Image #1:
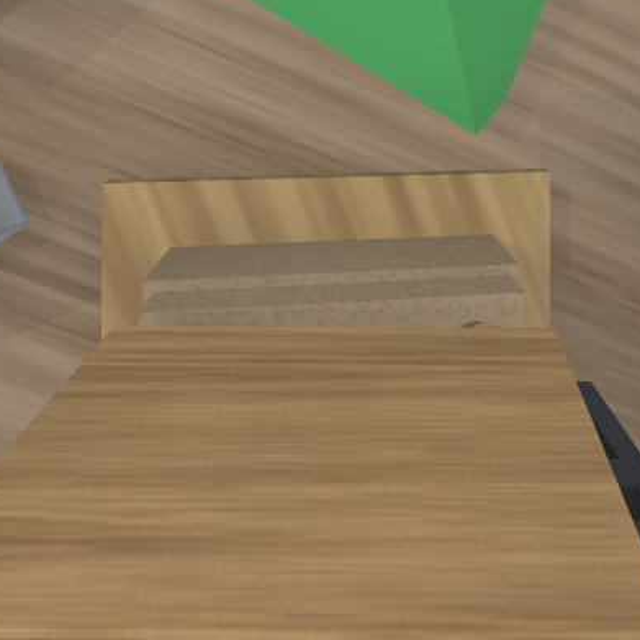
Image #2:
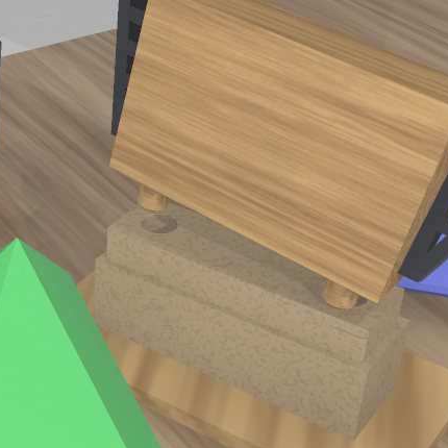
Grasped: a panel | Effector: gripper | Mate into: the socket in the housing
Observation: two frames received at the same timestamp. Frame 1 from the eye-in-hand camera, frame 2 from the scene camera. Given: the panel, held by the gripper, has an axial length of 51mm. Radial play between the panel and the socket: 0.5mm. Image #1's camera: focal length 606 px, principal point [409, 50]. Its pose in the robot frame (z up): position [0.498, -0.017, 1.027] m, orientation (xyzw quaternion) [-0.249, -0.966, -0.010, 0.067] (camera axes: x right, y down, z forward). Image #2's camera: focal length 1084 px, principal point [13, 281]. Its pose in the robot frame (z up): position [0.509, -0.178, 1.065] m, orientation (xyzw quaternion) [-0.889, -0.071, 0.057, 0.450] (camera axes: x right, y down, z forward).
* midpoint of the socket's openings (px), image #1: [339, 354]
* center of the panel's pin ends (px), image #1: [340, 340]
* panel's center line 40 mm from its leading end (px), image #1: [292, 580]
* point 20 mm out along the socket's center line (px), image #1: [342, 425]
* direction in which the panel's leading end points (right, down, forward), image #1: [0.01, -0.11, 0.99]
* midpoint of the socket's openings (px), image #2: [248, 256]
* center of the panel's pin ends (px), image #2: [240, 250]
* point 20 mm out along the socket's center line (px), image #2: [257, 180]
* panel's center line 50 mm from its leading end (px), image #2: [310, 39]
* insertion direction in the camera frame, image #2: [0.04, 0.81, 0.59]
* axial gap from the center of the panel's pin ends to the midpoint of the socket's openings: 4 mm
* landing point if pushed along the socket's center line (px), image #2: [238, 265]
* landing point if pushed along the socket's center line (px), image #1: [340, 329]

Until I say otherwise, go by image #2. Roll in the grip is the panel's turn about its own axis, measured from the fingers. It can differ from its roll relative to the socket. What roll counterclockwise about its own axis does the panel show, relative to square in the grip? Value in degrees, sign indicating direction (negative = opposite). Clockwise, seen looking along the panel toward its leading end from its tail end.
-1

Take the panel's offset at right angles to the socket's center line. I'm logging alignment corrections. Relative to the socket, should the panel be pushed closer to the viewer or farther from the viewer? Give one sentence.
It should be pushed farther from the viewer.

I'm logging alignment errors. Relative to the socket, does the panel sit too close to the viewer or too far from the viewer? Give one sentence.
It sits too close to the viewer.

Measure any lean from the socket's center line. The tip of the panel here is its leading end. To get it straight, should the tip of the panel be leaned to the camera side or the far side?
Lean it 3° to the far side.

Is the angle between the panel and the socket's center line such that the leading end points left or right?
left

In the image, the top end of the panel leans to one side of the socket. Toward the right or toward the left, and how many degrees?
Toward the right, 10°
